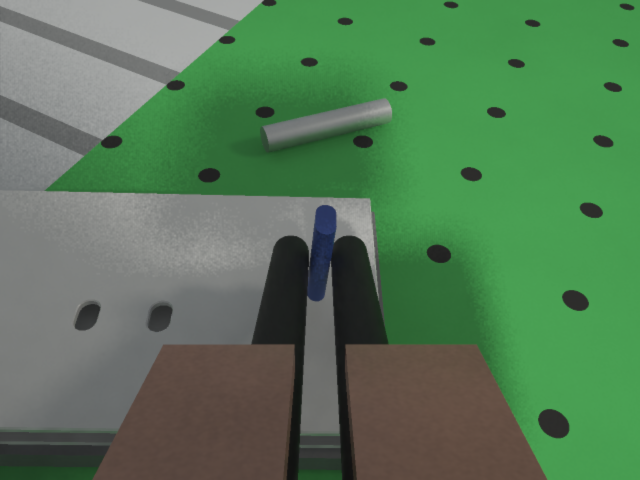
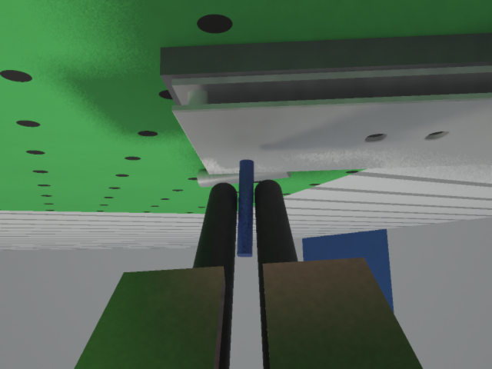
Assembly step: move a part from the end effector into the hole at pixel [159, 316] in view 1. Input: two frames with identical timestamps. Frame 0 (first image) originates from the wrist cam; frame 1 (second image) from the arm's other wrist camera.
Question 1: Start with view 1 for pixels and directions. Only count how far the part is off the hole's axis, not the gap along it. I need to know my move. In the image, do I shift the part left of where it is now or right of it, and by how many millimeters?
Left of it, 39.6 mm
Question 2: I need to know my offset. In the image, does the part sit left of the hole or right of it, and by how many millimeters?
Right of it, 39.6 mm
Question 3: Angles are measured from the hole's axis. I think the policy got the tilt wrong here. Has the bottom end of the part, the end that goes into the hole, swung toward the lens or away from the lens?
away
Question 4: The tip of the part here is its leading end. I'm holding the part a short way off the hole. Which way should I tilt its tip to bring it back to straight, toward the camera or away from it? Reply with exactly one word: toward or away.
toward
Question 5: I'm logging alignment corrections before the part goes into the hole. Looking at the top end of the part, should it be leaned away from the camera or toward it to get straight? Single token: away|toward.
away
